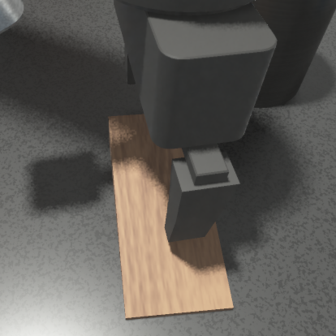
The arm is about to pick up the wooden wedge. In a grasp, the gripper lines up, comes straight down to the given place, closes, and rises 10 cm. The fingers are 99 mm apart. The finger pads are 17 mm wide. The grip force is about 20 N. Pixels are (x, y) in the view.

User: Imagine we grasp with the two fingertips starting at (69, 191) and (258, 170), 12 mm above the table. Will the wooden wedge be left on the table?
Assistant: No.
